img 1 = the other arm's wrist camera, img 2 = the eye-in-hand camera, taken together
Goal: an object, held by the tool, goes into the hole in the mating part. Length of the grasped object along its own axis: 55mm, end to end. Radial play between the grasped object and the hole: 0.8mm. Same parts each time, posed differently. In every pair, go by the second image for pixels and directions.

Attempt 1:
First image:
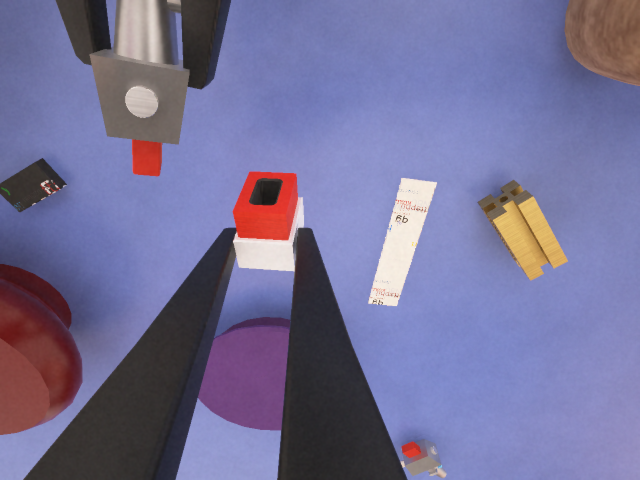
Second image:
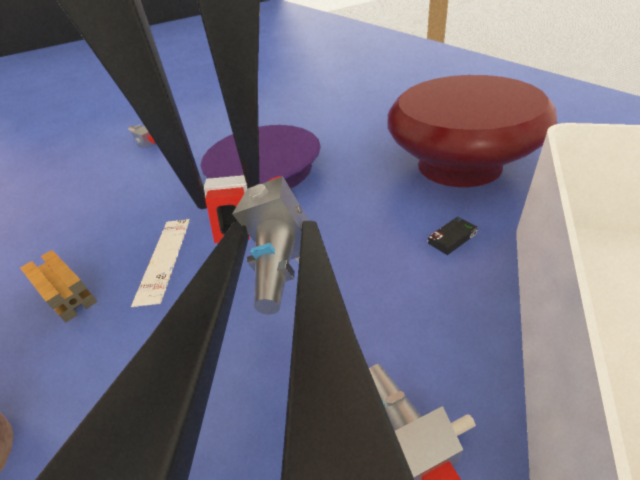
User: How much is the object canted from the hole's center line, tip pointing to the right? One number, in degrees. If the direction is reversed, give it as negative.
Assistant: 9
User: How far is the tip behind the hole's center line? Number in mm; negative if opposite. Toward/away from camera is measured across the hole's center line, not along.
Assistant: -21.5
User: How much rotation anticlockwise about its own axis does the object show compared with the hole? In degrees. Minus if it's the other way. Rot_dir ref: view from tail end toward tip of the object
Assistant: 22
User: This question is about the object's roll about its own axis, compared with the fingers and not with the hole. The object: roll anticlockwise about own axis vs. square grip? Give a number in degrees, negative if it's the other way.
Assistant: 22
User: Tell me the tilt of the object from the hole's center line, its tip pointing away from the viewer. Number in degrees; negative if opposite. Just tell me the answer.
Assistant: -19
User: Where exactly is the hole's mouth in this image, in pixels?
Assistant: (228, 219)

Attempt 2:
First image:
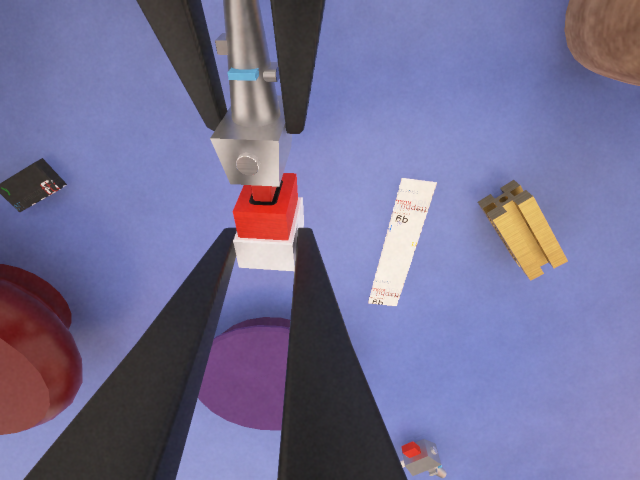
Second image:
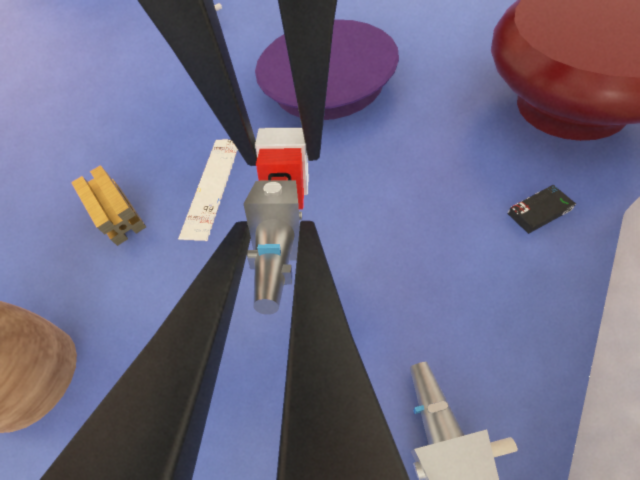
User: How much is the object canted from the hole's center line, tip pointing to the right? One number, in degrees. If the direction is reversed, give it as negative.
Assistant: 0
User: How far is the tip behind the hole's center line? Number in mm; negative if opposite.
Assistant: 0.0
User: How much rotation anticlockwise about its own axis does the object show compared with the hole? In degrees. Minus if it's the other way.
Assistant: 0
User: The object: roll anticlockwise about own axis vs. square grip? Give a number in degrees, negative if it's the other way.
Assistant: 0
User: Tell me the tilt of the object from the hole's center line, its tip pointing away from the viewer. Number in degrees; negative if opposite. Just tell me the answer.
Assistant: 0
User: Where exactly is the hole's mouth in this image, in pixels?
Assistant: (280, 188)
